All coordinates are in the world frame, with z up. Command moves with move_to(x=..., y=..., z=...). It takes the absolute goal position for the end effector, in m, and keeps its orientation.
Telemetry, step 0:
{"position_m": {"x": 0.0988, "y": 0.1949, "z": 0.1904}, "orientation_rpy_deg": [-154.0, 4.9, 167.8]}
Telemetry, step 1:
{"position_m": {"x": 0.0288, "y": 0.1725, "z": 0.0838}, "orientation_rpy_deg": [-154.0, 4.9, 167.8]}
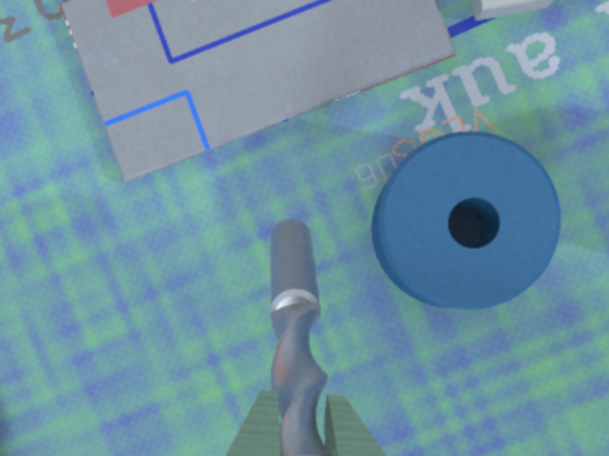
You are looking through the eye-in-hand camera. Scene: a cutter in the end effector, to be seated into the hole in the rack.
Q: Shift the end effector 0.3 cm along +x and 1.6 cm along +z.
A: move_to(x=0.0318, y=0.1725, z=0.0998)
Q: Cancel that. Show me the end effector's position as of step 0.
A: {"x": 0.0988, "y": 0.1949, "z": 0.1904}
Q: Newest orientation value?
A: [-154.0, 4.9, 167.8]
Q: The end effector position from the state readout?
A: {"x": 0.0288, "y": 0.1725, "z": 0.0838}
